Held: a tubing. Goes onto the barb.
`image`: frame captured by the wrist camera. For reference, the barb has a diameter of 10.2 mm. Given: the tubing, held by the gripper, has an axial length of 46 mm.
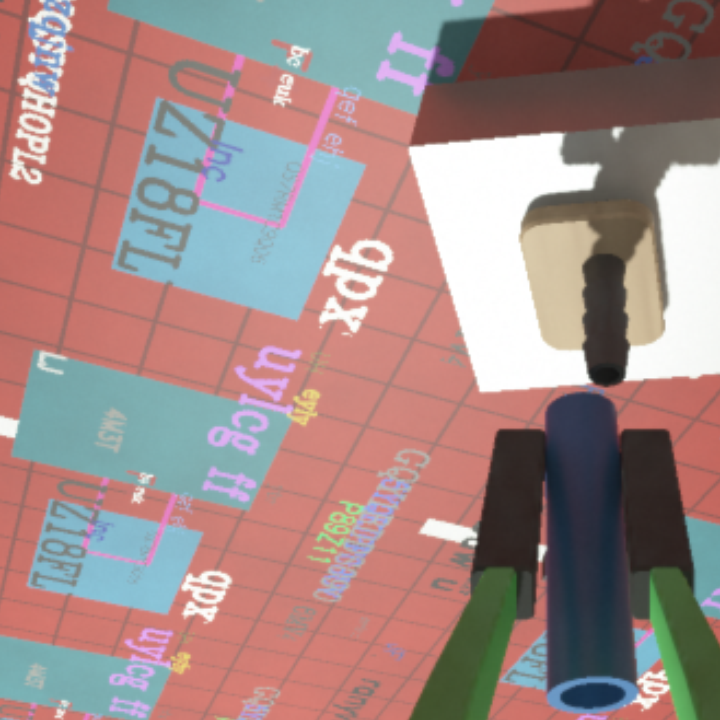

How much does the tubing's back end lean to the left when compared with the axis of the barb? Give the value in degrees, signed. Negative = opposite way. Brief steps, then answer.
Leading end at (580, 411)
30 mm back along its center line: (587, 580)
If it were straight, that would be at (580, 577)
The difference has a component of 7.4 px to the right
At about 5.68 px/mm, that's 7.4 / 5.68 = 1.3 mm
Its back end leans asin(1.3 / 30) = 2° that way, so its leading end points to the left
Final answer: -2
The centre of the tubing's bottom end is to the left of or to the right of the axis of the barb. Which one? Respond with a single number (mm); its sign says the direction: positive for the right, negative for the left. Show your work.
Leading end at (580, 411), barb at (606, 374)
Gap along the axis ≈ 2.6 mm
Pushed straight on, it lands at (580, 399)
Its miss has a component of 26.3 px to the left
Scale that way ≈ 4.82 px/mm
Offset = 26.3 / 4.82 = 5.5 mm
Final answer: -5.5
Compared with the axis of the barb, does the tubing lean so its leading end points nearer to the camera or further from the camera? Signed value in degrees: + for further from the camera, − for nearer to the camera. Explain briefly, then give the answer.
If it were straight, the tubing would be seen about 58° from end-on
It's seen about 60° from end-on
Its back end leans 60 - 58 = 2° further from the camera, so its leading end points nearer to the camera
Final answer: -2
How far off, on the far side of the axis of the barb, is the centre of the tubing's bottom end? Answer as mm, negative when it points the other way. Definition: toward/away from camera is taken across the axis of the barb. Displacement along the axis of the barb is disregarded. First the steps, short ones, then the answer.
Leading end at (580, 411), barb at (606, 374)
Gap along the axis ≈ 2.6 mm
Pushed straight on, it lands at (580, 399)
Its miss has a component of 24.4 px further from the camera
Scale that way ≈ 2.98 px/mm
Offset = 24.4 / 2.98 = 8.2 mm
Final answer: 8.2
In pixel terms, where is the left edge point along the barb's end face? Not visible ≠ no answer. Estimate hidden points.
(587, 375)
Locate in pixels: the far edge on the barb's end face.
(606, 386)
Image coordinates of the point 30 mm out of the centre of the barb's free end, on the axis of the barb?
(611, 536)
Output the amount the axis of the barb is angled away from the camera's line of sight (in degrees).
56
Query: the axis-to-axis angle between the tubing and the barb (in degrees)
3
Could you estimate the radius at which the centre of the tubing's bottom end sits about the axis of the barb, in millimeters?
9.8
